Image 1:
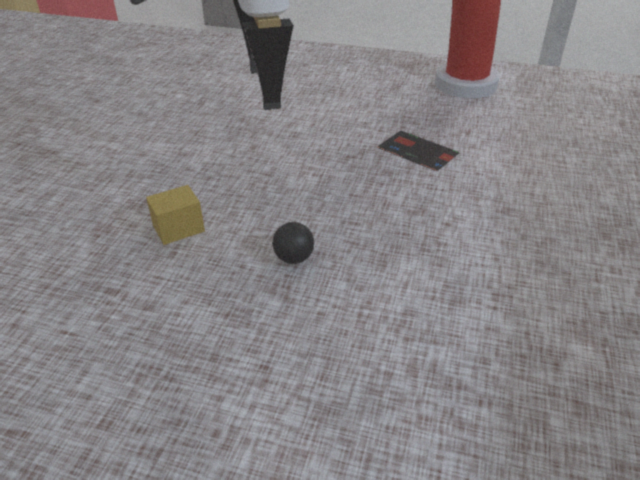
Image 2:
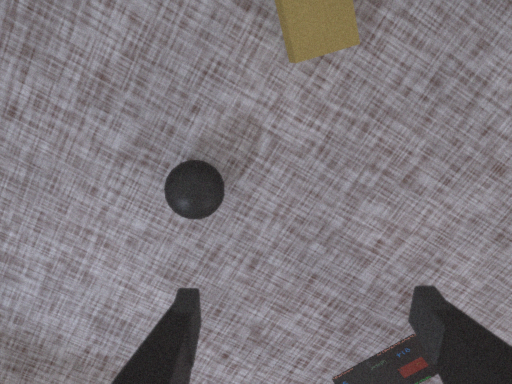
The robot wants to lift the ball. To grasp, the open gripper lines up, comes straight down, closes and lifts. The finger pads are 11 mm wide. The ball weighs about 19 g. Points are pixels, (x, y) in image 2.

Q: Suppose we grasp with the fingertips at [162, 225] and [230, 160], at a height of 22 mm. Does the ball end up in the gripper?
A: Yes.
